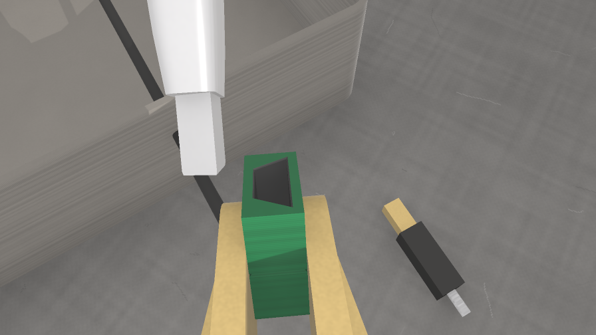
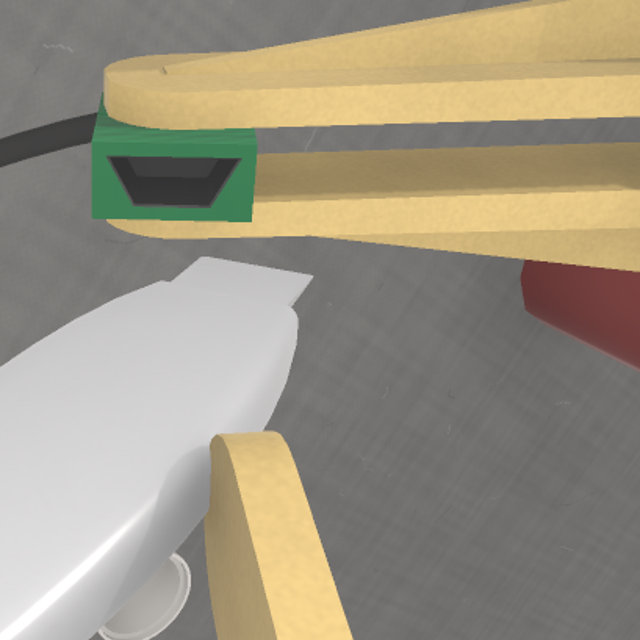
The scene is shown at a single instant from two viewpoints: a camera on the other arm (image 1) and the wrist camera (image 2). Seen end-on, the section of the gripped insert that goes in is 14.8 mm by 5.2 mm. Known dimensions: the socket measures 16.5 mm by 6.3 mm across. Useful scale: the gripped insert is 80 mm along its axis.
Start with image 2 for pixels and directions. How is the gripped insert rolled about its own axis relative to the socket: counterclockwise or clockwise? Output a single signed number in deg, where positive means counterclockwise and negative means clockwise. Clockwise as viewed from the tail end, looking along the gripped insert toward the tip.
1
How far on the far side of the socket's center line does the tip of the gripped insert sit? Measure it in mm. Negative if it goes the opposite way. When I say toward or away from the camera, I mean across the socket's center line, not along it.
11.0
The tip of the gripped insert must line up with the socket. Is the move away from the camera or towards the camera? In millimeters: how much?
towards, 11.0 mm
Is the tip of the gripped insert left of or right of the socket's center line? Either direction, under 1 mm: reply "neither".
right
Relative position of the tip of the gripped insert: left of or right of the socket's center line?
right
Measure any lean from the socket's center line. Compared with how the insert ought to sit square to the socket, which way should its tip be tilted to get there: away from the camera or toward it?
Toward it
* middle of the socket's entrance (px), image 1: [271, 181]
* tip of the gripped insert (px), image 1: [204, 171]
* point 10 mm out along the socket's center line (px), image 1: [266, 132]
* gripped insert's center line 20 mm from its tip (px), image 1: [193, 37]
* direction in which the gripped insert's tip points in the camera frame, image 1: [0.07, 0.99, 0.10]
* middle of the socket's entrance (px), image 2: [172, 182]
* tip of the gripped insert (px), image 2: [256, 284]
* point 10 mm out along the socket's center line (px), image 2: [172, 209]
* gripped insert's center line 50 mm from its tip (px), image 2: [56, 475]
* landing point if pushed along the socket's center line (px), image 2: [252, 254]
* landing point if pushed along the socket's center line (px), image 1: [213, 221]
